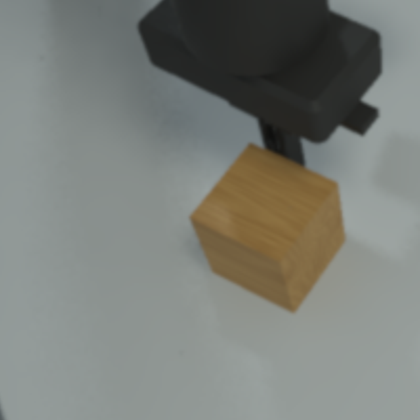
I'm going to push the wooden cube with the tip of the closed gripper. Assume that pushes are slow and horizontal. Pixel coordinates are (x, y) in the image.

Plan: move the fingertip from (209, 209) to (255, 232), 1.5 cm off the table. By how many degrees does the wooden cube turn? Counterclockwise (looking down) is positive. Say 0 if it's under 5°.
0
